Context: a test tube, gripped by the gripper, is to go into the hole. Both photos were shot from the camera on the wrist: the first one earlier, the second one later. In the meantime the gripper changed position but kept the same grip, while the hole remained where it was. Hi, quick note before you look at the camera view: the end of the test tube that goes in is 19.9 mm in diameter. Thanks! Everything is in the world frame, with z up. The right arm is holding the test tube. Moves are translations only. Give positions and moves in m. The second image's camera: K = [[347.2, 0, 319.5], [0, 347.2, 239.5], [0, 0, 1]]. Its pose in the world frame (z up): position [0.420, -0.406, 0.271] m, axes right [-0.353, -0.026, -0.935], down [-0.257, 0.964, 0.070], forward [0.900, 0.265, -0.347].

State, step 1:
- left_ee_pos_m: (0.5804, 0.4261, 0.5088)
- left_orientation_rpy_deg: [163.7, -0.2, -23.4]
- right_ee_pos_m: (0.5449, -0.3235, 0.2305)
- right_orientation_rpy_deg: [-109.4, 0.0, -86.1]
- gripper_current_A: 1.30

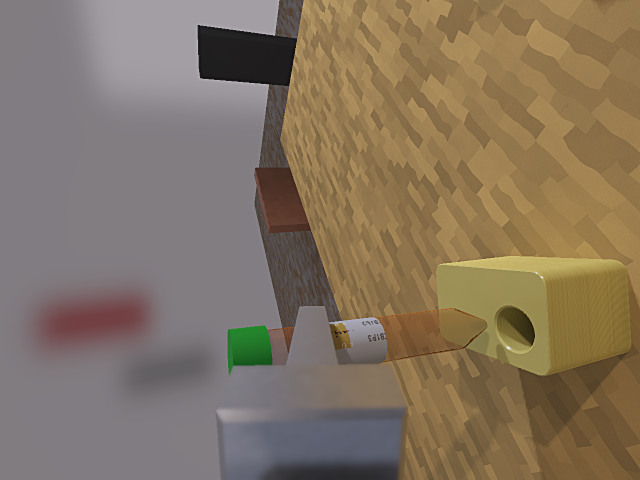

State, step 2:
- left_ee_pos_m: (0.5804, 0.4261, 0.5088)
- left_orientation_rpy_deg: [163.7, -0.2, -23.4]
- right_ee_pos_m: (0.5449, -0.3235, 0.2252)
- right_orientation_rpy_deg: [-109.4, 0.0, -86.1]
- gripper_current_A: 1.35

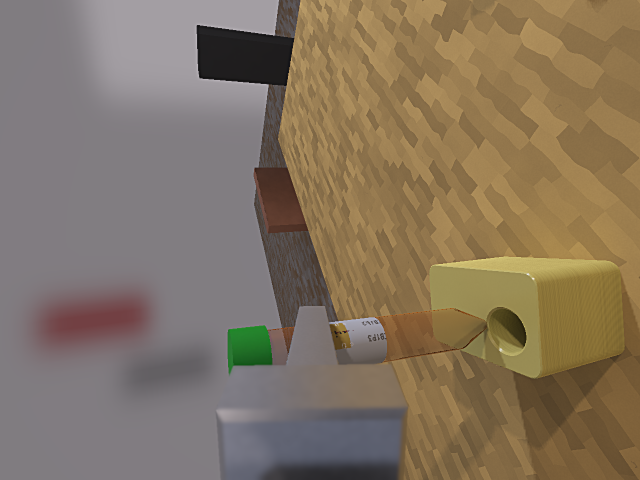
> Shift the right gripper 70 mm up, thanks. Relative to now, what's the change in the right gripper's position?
(0.0000, 0.0000, 0.0700)

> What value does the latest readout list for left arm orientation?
[163.7, -0.2, -23.4]

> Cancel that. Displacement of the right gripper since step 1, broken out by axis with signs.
(0.0000, 0.0000, -0.0053)

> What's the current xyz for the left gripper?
(0.5804, 0.4261, 0.5088)
